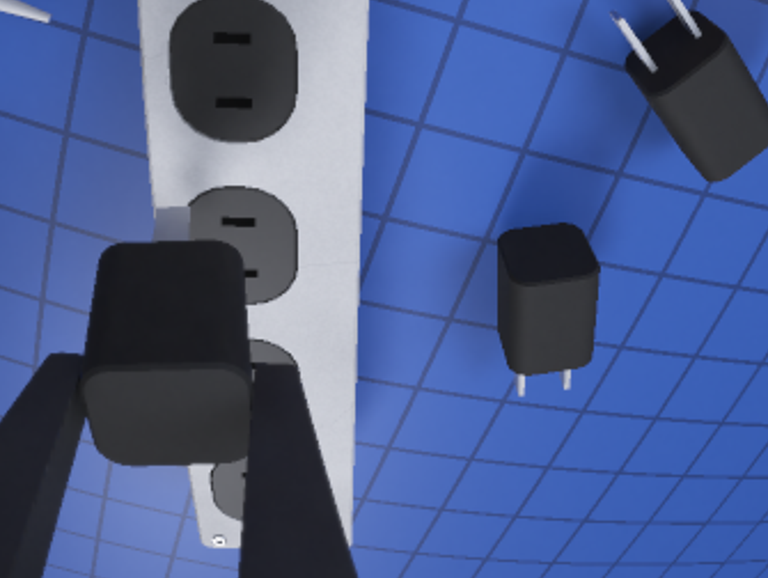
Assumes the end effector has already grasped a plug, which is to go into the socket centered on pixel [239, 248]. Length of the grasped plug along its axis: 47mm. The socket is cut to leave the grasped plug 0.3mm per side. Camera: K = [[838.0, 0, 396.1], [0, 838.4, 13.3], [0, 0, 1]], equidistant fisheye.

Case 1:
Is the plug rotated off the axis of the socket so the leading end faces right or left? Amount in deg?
left, 7°
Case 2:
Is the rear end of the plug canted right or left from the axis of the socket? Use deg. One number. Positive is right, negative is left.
7
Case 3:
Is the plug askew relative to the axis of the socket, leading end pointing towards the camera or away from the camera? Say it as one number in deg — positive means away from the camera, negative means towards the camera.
-1
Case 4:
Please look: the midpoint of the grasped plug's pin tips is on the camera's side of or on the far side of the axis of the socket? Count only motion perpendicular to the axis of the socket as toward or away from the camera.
camera's side
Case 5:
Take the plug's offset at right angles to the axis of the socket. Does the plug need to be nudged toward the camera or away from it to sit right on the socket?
Away from it
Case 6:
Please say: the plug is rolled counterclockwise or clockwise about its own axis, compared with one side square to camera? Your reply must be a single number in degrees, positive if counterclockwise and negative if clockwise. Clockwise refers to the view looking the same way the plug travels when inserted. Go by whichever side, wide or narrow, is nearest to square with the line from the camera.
7
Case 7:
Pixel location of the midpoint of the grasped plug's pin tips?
[176, 236]
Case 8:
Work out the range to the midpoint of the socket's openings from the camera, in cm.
17.2 cm
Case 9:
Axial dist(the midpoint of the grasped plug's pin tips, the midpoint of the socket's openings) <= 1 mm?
no
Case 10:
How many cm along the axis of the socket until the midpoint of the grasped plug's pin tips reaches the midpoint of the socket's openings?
0.90 cm
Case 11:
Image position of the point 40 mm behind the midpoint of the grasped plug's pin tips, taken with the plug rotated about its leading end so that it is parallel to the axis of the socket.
[139, 381]
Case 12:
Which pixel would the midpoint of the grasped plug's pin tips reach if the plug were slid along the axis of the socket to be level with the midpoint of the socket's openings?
[183, 211]
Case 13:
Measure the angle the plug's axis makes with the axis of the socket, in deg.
7°
